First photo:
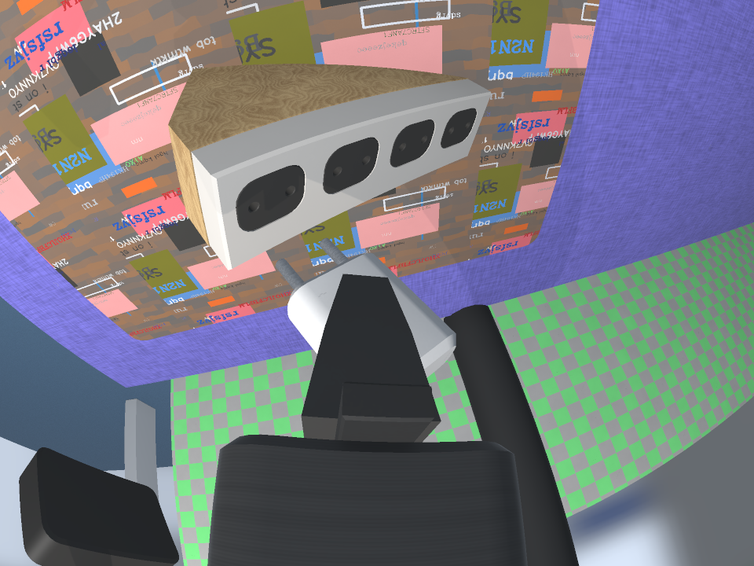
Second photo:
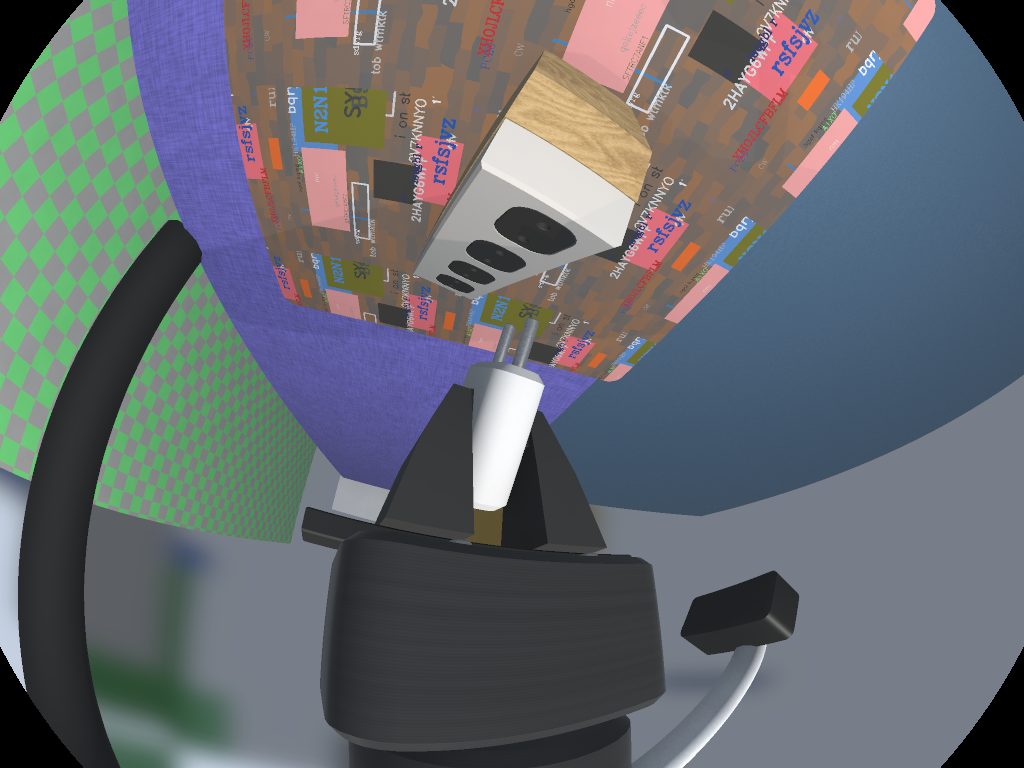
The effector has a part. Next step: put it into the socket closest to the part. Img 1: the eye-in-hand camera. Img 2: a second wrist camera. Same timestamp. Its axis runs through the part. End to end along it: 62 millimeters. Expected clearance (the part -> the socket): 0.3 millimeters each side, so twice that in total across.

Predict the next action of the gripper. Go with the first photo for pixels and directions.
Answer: Tilt the part's rear end 4° to the far side, pivoting on its leading end. Shift the part 0.006 m right and 0.010 m to the far side. Then push it straight in.
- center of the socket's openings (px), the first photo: [272, 198]
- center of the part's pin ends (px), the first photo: [302, 251]
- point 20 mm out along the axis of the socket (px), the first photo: [298, 224]
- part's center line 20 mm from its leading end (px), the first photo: [334, 287]
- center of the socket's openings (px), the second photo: [532, 233]
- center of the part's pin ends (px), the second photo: [521, 322]
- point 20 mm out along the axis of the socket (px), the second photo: [514, 277]
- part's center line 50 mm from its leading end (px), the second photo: [476, 460]
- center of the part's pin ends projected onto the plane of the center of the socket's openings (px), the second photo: [556, 233]
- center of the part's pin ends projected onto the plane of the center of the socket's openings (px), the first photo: [251, 198]

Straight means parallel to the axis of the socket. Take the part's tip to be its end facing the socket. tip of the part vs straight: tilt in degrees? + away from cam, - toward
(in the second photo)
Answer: +2°

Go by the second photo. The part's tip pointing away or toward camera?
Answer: away

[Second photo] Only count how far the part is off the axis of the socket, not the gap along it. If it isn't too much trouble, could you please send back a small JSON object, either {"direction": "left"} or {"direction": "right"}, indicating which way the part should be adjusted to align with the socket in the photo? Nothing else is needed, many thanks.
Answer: {"direction": "left"}

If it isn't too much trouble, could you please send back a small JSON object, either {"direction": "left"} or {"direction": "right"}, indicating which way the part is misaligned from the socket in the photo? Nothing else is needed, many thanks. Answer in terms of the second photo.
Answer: {"direction": "right"}
